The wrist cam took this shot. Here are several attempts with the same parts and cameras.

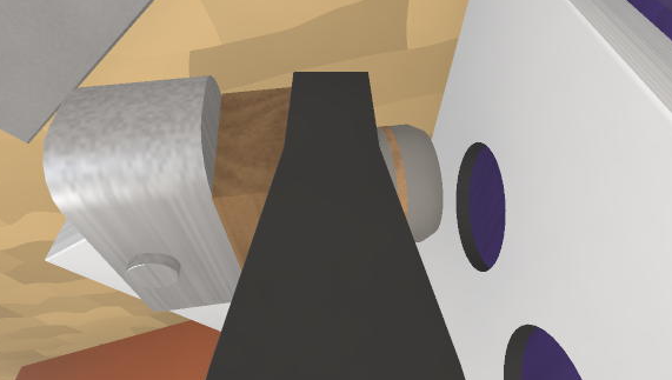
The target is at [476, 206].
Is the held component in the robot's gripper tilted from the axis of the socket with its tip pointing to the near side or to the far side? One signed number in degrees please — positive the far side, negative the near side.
3
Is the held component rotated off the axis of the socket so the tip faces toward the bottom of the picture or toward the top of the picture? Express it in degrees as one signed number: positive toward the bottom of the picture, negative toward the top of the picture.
-6
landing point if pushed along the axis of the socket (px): [468, 181]

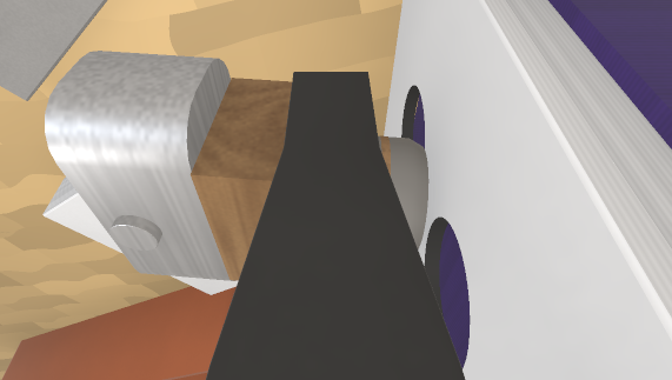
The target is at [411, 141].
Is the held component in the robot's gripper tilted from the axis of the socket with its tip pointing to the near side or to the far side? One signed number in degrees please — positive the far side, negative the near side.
-2
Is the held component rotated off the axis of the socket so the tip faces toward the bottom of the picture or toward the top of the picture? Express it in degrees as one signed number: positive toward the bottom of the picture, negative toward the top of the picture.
4
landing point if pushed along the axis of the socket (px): [421, 198]

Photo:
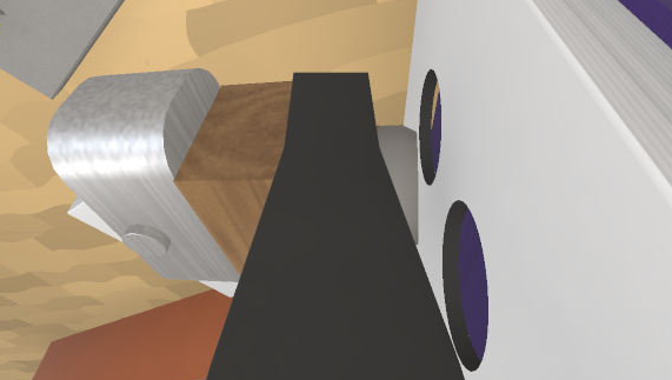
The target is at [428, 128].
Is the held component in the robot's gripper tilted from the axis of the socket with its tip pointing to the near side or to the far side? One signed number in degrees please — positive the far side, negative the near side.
-8
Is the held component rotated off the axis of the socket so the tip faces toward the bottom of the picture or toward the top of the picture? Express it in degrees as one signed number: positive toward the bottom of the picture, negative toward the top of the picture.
-1
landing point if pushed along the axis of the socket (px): [439, 187]
